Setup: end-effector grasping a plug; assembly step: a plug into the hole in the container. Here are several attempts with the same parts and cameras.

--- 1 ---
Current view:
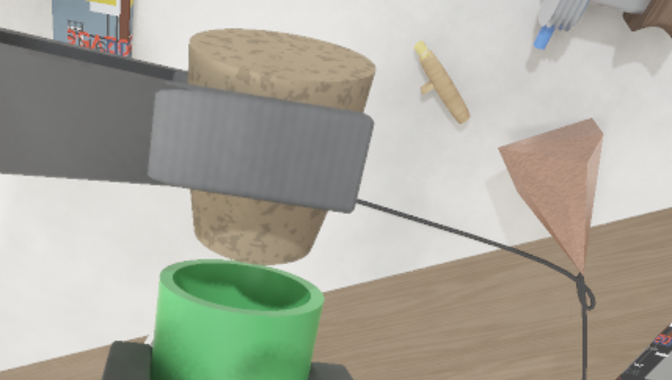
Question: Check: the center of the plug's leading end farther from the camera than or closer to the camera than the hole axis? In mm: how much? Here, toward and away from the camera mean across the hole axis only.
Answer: closer, 9.7 mm

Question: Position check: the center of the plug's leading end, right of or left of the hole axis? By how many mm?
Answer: right, 0.7 mm
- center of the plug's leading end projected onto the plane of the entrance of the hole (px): (243, 301)

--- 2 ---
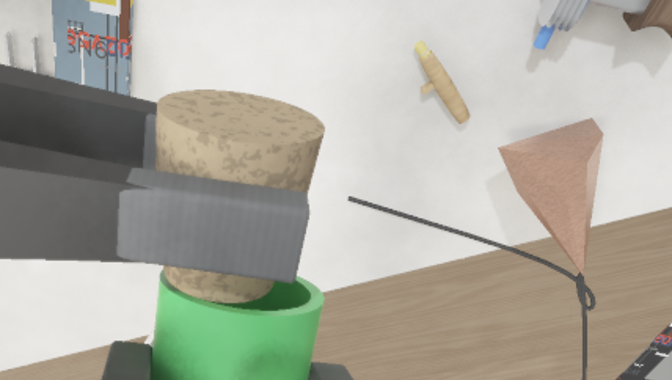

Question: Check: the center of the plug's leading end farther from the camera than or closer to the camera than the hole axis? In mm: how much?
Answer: closer, 2.1 mm

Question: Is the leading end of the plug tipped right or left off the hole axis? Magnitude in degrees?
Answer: left, 1°

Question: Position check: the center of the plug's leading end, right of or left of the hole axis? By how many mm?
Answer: left, 4.9 mm
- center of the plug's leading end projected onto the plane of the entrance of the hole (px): (217, 284)

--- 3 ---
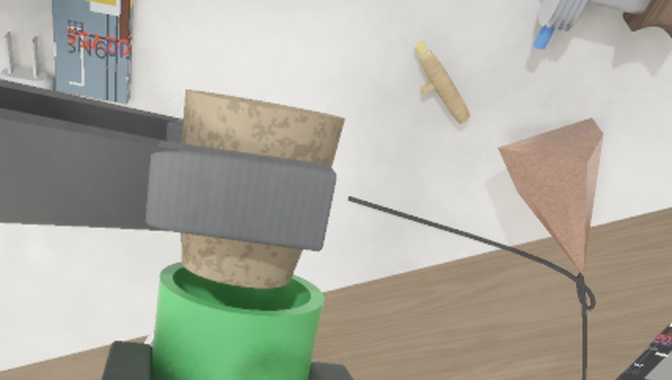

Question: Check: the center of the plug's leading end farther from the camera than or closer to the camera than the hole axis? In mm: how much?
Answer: closer, 1.9 mm

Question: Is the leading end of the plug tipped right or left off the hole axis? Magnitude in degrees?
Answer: left, 2°

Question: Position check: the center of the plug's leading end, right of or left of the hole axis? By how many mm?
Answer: left, 1.6 mm
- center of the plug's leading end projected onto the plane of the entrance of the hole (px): (233, 286)
